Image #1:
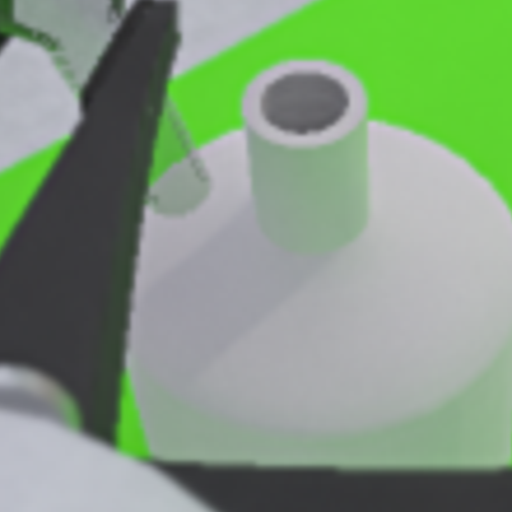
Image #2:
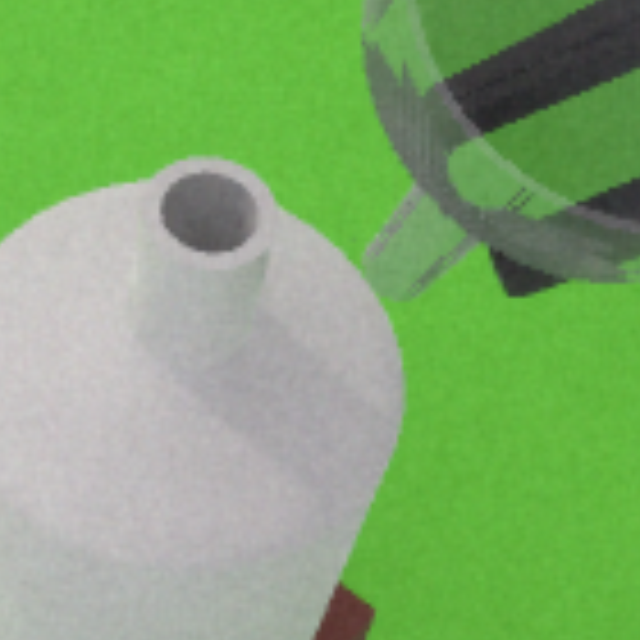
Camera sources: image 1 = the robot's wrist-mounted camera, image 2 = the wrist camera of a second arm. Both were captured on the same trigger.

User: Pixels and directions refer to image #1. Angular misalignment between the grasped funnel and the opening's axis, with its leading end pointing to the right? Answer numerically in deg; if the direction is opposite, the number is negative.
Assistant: 15
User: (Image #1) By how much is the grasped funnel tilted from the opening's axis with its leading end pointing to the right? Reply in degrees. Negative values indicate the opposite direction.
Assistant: 15
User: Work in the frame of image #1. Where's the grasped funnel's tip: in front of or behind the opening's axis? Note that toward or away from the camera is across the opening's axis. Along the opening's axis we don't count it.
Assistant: In front
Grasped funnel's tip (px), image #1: (179, 191)
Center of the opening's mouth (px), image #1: (304, 102)
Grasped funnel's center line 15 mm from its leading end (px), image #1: (123, 95)
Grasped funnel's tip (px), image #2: (397, 267)
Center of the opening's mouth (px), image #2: (209, 212)
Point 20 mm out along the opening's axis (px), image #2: (236, 85)
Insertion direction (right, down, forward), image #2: [-0.09, 0.48, 0.87]
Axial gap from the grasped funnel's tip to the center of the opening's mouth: 1.9 mm
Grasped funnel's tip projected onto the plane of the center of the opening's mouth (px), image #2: (393, 278)
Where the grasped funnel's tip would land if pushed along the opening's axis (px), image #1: (181, 202)
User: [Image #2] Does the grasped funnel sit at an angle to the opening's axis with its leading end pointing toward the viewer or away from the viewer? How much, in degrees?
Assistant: 13° away
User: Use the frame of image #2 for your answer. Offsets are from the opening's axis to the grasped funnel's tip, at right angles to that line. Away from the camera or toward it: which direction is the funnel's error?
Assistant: Toward the camera.
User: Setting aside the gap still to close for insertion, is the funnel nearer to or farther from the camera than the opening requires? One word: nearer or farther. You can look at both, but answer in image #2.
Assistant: nearer
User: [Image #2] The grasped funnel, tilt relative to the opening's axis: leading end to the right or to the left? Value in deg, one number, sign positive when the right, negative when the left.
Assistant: -9
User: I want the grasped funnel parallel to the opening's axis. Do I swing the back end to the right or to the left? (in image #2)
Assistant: Left
